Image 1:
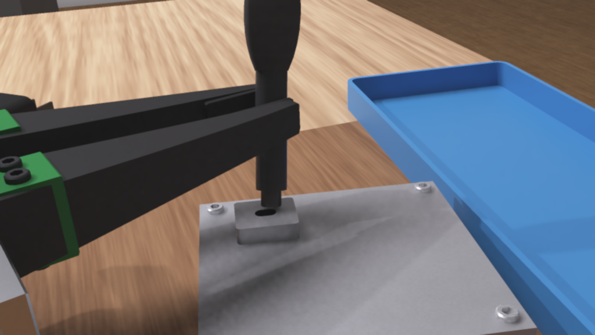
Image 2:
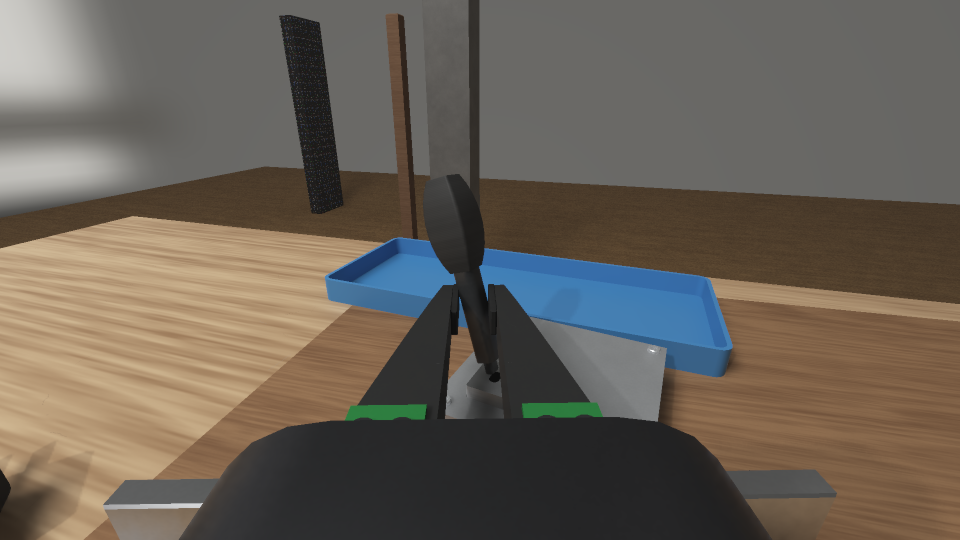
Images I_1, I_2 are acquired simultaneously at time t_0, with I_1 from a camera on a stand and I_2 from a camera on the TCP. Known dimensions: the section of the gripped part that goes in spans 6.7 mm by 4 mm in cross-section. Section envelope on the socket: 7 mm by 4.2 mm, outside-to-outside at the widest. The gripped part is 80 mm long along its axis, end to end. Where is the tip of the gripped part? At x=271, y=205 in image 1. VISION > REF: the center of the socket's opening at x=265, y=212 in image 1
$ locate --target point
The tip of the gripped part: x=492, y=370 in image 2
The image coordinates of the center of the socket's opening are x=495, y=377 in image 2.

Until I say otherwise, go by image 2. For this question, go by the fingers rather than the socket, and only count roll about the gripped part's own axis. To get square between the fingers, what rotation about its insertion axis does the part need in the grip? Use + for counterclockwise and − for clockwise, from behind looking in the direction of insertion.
29°

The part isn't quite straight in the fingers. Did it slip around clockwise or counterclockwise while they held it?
It slipped around clockwise, 29 degrees.

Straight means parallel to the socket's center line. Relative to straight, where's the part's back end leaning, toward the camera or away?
It's leaning away from the camera.
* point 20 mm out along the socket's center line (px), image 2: x=496, y=334

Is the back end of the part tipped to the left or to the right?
left

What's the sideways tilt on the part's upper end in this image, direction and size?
Left, 14°
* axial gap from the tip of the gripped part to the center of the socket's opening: 0.9 mm
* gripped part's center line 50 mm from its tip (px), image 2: x=462, y=254
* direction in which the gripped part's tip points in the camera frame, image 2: [0.24, 0.96, 0.17]

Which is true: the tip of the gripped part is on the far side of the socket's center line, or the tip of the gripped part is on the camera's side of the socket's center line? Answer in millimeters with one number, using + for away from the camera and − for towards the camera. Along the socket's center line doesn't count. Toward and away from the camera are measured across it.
3.0

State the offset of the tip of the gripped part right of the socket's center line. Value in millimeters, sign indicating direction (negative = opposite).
-1.4
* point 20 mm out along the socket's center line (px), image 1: x=261, y=157
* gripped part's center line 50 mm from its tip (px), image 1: x=271, y=51
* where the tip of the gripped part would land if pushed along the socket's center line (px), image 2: x=492, y=372
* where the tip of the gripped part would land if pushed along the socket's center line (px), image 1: x=271, y=208
